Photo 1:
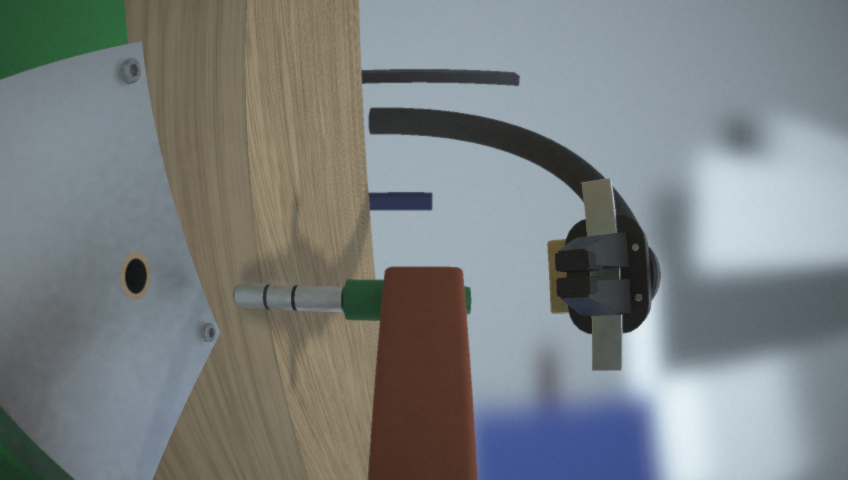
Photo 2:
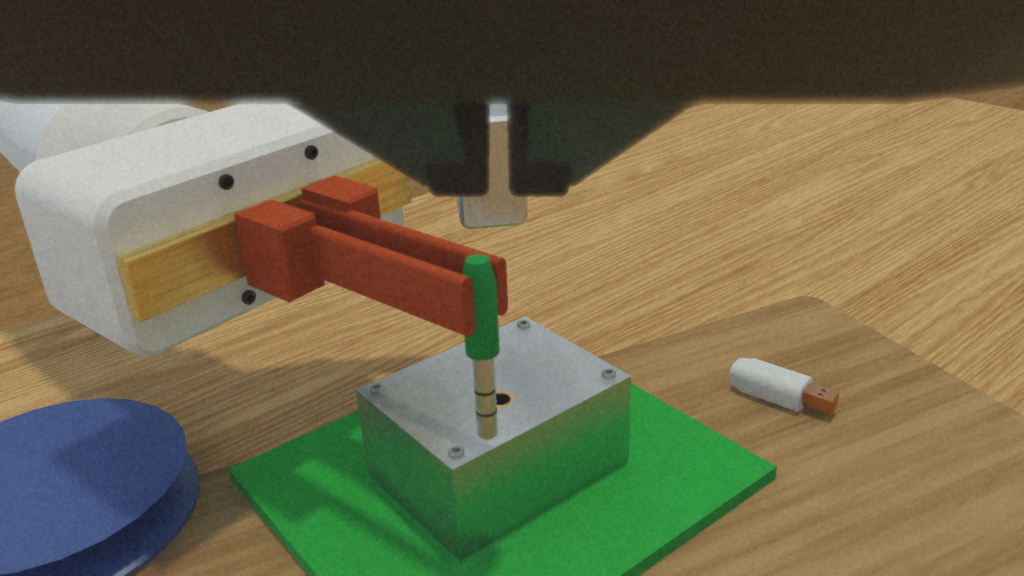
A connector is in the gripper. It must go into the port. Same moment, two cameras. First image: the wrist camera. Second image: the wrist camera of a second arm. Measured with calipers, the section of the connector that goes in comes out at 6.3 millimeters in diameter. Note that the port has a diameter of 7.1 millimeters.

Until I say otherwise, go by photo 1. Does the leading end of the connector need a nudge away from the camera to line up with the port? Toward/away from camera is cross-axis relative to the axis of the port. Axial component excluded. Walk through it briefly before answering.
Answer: Photo 1: tip at x=236, y=295, port at x=136, y=276
Photo 2: tip at x=487, y=435, port at x=500, y=399
Let g be the gap along the axis, d the offset away from photo 1's camera, and s the offset downward in photo 1
s ≈ 2.8 mm
In photo 1 it looks 27.0 mm out along the axis: 0.74 g + 0.67 d - 0.02 s = 27.0
In photo 2 it looks -10.7 mm out along the axis: 0.82 g - 0.57 d + 0.03 s = -10.7
Solving: g = 8.4 mm, d = 31.1 mm
So: No
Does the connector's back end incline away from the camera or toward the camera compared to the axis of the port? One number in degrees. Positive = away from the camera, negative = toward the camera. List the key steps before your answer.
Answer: If it were straight, the connector would be seen about 63° from end-on
It's seen about 63° from end-on
Its back end leans 63 - 63 = 0°
So: 0
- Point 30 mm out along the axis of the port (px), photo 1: x=265, y=282
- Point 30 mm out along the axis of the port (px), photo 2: x=496, y=322
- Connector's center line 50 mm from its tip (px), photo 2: x=478, y=289
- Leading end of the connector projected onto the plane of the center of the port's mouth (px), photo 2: x=489, y=457
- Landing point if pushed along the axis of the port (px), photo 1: x=210, y=293
